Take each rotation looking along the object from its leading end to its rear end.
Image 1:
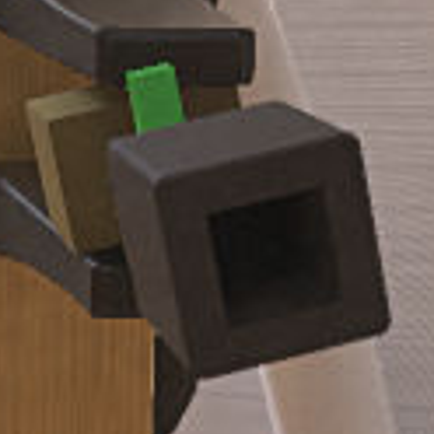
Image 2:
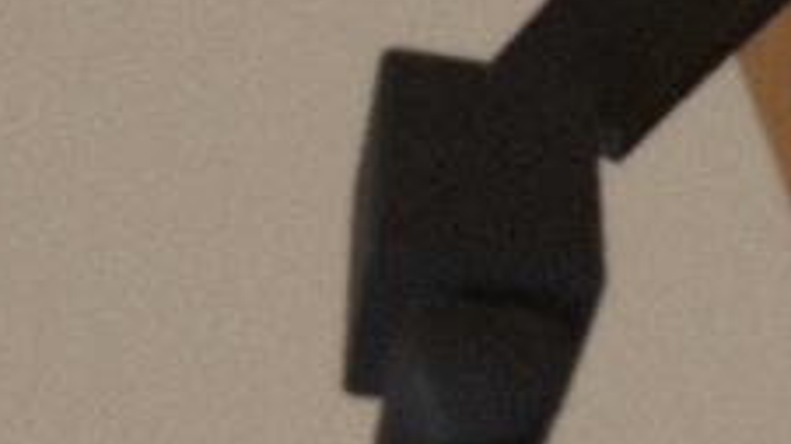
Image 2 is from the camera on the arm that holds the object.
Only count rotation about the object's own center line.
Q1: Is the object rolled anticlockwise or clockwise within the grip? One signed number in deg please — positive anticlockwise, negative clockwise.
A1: 13
